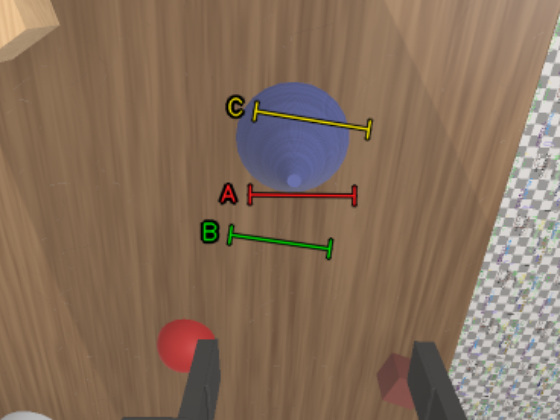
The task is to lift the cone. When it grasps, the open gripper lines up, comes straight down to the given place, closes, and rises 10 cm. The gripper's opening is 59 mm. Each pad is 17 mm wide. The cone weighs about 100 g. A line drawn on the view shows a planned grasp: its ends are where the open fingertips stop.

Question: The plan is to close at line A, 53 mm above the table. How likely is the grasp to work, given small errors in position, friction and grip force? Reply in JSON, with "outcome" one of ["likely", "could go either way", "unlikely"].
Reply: {"outcome": "unlikely"}
